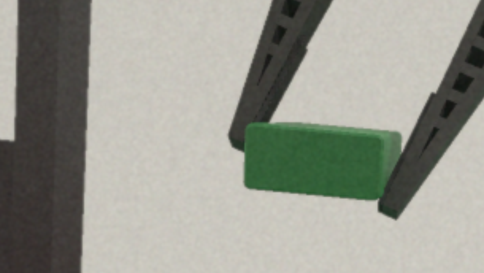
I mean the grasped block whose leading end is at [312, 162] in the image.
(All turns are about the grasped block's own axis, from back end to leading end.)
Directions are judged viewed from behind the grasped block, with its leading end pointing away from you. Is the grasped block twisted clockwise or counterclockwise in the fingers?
Clockwise
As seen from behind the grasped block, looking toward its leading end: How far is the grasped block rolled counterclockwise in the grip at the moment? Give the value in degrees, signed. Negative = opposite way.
-18
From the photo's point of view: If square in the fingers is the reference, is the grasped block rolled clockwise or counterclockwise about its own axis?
Counterclockwise
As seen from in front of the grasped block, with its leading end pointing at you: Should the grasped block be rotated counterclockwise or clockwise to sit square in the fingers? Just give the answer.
Clockwise
